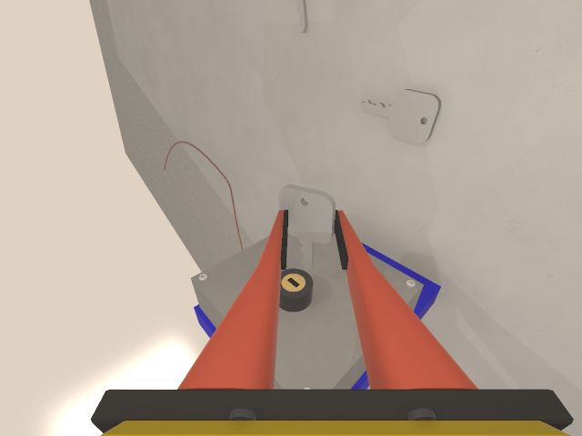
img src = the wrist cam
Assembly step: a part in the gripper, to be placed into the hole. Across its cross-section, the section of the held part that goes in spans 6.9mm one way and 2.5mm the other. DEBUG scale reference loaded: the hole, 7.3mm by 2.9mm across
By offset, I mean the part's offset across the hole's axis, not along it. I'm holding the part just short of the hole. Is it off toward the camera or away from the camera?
It's off away from the camera.
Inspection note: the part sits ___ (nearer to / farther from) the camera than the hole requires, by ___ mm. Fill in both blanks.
Farther from, 7.4 mm
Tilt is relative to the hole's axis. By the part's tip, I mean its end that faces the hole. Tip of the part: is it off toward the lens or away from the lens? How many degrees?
Away from the lens, 2°
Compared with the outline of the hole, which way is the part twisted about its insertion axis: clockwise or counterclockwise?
It's twisted counterclockwise.
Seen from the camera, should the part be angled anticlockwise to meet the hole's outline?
No
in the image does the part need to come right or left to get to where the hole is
left
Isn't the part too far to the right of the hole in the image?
Yes
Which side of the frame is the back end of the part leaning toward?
Left
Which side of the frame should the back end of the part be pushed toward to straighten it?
Right
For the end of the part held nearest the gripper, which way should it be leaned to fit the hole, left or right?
right
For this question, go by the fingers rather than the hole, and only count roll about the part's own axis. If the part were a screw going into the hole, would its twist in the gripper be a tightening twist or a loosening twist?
It would be a tightening twist of 27 degrees.
